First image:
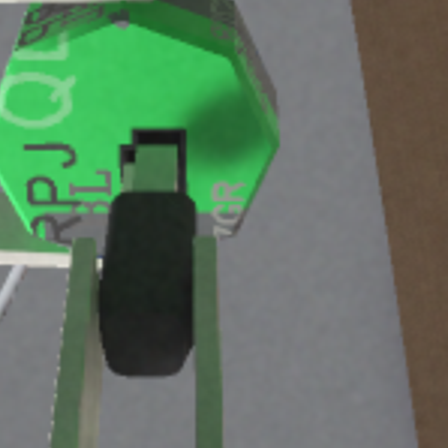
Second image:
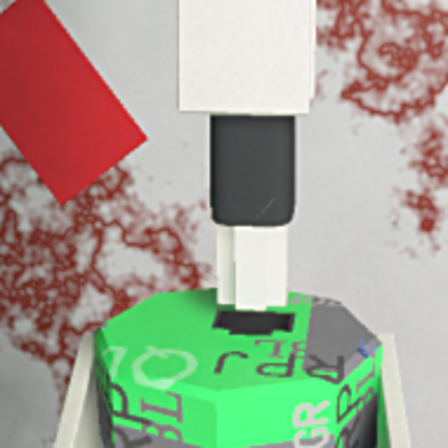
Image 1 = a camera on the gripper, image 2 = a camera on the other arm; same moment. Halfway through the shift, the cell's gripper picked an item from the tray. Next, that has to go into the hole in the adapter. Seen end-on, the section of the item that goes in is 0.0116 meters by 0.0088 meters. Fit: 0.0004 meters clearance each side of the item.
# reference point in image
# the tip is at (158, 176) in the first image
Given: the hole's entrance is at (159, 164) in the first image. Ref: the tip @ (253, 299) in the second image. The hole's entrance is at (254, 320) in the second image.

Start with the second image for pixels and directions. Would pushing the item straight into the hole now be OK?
Yes. It's lined up and straight, so slide it straight in.
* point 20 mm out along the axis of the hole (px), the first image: (153, 230)
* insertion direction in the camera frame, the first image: [0.00, -0.47, 0.88]
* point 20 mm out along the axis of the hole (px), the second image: (254, 210)
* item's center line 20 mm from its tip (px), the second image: (253, 187)
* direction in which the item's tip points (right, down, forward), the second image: [0.00, 0.95, 0.30]
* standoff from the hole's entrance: 4.0 mm
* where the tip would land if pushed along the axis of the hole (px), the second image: (253, 320)
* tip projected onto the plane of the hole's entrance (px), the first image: (159, 163)
